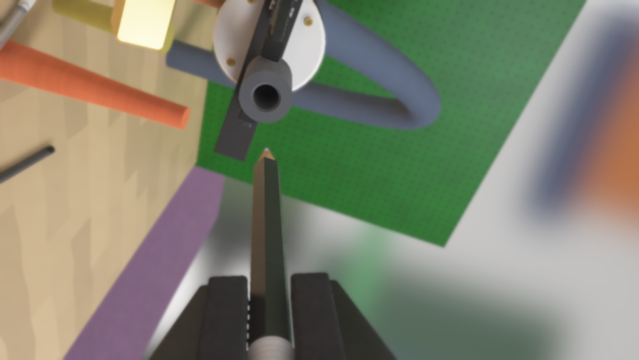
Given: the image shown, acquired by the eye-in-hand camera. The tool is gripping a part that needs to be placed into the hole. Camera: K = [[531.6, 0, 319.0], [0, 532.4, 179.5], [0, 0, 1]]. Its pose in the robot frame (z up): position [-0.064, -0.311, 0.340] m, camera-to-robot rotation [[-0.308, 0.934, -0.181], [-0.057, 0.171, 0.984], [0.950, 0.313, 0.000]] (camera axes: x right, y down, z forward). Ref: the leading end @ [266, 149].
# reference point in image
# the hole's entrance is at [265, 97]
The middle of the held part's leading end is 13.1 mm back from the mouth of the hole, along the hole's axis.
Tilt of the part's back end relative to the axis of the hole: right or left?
right
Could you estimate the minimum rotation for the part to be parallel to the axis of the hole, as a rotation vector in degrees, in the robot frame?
[2, 2, 2]
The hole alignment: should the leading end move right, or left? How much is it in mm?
left, 3 mm
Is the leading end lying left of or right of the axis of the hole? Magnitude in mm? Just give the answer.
right, 3 mm
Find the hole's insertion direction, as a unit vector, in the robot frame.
[-0.55, 0.82, -0.18]
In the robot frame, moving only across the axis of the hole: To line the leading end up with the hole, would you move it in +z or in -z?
-z
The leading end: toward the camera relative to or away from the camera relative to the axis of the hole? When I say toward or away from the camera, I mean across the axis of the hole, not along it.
away
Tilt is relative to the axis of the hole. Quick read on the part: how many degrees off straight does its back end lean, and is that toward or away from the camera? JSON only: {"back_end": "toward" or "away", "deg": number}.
{"back_end": "toward", "deg": 2}
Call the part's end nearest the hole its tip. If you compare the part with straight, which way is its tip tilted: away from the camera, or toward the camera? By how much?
Away from the camera, 2 degrees
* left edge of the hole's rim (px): [252, 95]
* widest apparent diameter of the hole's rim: 26 px
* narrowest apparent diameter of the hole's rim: 25 px
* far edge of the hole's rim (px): [264, 109]
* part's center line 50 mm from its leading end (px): [267, 216]
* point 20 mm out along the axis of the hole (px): [263, 115]
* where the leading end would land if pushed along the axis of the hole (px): [268, 135]
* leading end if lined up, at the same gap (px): [264, 108]
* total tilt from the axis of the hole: 3 deg
